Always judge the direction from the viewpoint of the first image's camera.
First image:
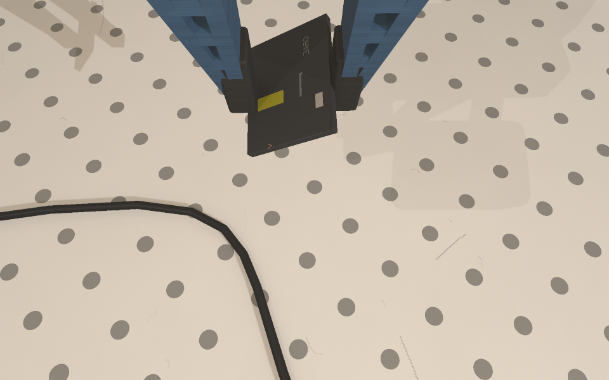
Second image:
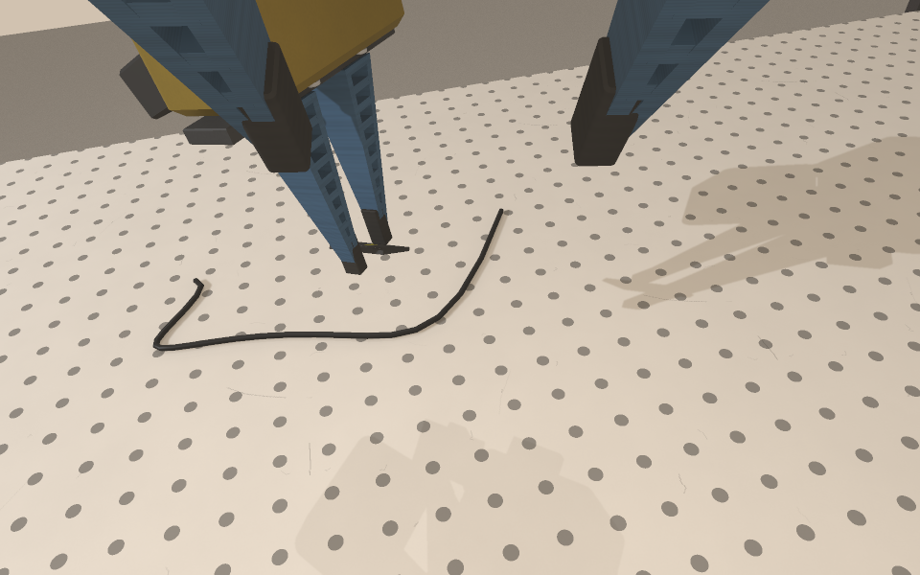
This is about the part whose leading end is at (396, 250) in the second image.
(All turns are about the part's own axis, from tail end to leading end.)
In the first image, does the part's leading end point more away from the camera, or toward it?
Away

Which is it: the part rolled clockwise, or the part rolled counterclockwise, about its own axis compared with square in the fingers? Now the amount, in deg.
Counterclockwise, 32 degrees

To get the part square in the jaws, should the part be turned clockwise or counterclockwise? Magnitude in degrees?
Clockwise, 32 degrees
